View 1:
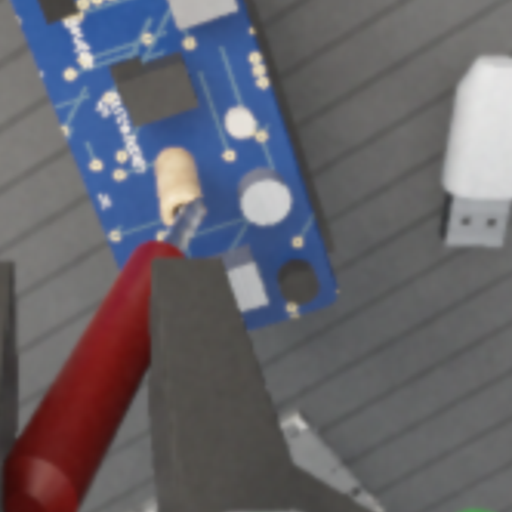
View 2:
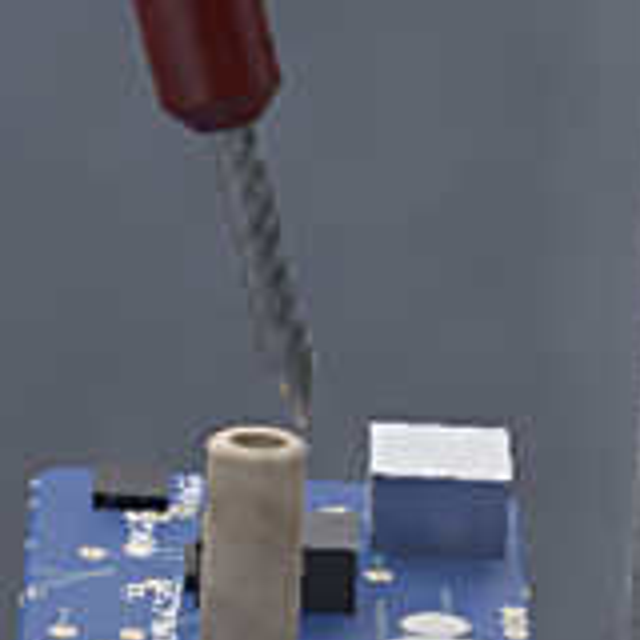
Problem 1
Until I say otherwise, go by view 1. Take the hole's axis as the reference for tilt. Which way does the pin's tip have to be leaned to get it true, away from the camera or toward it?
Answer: Toward
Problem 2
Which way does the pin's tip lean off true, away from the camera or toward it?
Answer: Away
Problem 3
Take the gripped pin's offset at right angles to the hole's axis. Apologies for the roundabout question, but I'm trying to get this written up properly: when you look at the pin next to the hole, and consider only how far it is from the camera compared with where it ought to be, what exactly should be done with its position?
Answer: Move it farther from the camera
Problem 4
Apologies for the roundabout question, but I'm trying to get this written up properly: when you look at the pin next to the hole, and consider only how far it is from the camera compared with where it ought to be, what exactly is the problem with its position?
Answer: It's too close to the camera
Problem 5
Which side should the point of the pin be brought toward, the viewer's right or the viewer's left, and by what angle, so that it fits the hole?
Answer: The viewer's left, 18°
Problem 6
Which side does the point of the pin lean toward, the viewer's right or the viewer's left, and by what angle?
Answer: The viewer's right, 18°
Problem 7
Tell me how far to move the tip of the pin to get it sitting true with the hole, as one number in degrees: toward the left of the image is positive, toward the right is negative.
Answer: 18°
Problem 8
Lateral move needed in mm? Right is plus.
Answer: -2.6 mm
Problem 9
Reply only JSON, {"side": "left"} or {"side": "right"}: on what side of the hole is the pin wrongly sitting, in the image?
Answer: {"side": "right"}
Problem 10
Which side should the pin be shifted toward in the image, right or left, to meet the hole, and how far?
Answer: Left, 2.6 mm
